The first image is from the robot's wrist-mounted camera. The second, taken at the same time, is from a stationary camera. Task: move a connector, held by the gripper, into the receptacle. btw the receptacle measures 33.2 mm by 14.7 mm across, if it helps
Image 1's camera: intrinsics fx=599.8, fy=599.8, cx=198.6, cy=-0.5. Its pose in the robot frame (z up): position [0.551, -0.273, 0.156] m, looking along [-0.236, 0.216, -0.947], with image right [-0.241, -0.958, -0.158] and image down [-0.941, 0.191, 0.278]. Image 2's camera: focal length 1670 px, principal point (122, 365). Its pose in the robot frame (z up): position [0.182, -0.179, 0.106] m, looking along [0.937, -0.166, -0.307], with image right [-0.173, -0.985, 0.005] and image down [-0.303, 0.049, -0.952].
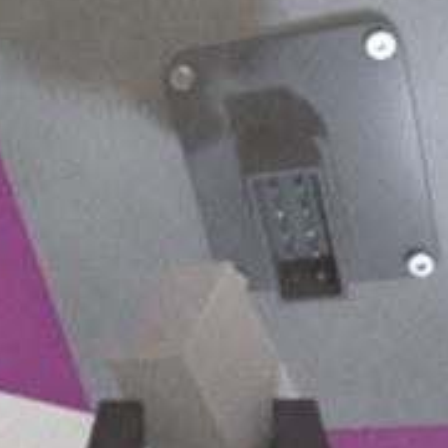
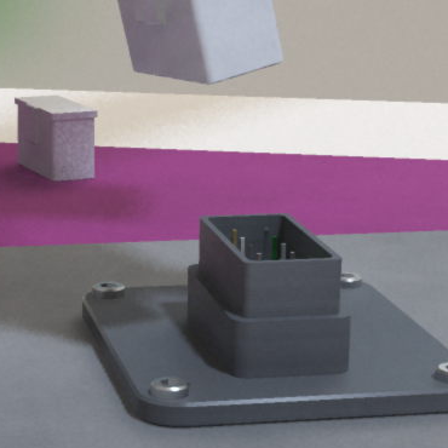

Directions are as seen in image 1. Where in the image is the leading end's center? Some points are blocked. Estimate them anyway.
(235, 338)
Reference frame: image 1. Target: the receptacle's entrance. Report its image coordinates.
(298, 239)
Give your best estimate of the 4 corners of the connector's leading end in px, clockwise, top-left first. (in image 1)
(166, 268), (231, 258), (306, 410), (239, 410)
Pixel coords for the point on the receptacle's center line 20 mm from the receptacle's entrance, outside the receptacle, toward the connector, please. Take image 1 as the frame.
(298, 305)
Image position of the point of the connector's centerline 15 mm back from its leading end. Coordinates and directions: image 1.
(205, 411)
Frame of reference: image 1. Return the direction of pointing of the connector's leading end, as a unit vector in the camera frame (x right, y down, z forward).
[0.38, -0.30, 0.88]
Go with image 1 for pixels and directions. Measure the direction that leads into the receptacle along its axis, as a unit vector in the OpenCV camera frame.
[0.16, -0.28, 0.95]
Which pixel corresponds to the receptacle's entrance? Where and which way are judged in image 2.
(267, 236)
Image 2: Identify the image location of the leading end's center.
(205, 66)
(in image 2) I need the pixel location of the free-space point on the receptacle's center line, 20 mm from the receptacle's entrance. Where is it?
(271, 124)
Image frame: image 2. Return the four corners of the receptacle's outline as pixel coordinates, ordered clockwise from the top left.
(206, 217), (282, 214), (334, 257), (249, 261)
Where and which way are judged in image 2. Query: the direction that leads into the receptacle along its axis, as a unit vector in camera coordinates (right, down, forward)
[0.00, 0.95, 0.31]
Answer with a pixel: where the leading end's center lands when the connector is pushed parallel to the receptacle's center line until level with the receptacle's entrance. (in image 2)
(202, 235)
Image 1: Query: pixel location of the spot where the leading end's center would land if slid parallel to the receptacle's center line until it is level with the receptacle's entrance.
(248, 234)
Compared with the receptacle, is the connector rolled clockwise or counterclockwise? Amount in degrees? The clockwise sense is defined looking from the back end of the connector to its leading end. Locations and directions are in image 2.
13° counterclockwise
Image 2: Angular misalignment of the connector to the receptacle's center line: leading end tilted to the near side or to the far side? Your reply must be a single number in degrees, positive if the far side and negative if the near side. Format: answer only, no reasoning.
3
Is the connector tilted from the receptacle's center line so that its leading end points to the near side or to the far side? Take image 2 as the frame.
far side
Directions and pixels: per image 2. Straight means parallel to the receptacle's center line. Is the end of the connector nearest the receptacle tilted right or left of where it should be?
right
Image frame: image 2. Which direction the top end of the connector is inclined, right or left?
It is inclined to the left.
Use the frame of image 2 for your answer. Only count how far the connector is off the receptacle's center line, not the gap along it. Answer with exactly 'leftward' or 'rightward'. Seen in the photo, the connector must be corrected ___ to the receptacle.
rightward
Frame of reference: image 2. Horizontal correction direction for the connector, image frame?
right
